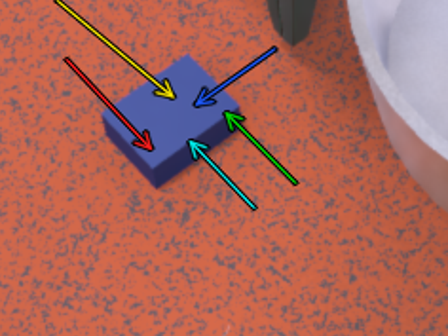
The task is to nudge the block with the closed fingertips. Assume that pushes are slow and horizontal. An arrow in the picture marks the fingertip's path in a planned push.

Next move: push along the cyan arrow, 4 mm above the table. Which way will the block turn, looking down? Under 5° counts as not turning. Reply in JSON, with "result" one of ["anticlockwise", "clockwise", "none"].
{"result": "none"}
